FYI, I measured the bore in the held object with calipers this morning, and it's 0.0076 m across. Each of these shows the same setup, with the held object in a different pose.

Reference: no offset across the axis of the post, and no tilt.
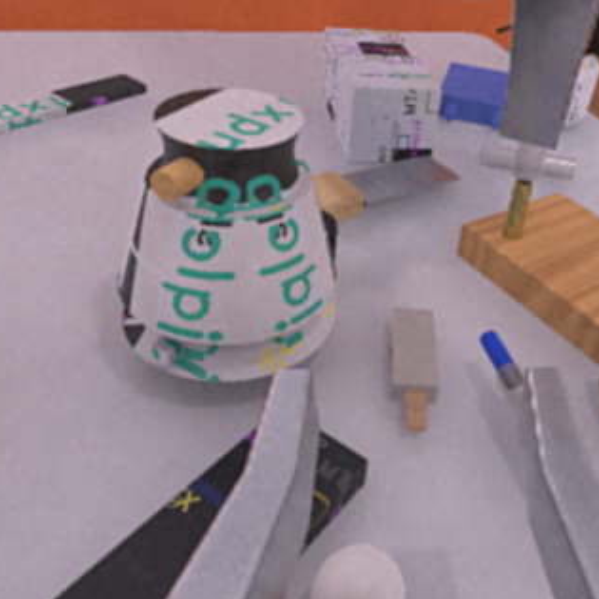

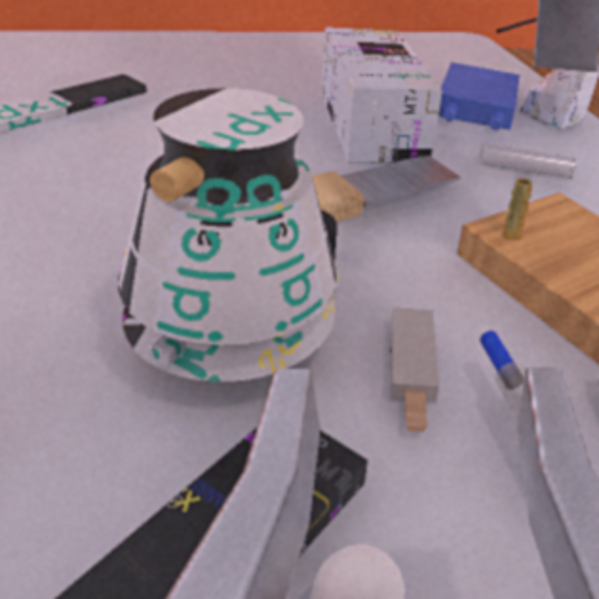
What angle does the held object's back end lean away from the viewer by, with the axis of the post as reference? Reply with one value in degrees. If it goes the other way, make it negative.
-0.9
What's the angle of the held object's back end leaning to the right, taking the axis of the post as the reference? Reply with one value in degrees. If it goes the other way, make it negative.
11.3
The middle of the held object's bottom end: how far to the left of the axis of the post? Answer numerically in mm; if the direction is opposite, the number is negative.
-3

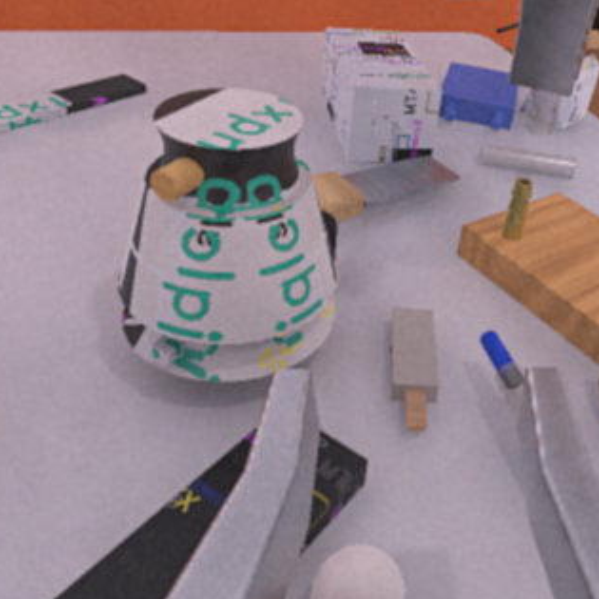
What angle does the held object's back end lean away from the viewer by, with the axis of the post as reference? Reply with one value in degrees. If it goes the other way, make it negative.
4.0
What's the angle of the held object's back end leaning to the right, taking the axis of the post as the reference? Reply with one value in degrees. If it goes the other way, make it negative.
-2.4

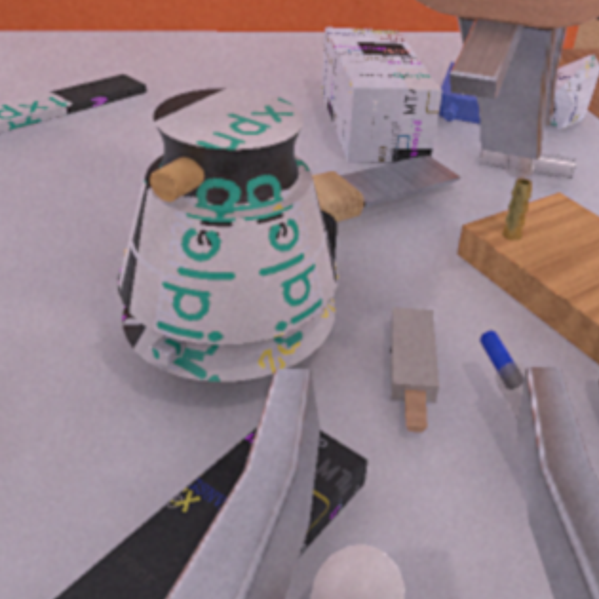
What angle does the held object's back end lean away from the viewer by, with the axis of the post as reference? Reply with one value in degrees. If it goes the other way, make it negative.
-19.6
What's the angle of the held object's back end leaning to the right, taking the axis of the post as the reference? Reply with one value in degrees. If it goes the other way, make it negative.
-6.6
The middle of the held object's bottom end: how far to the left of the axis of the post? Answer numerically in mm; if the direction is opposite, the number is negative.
3
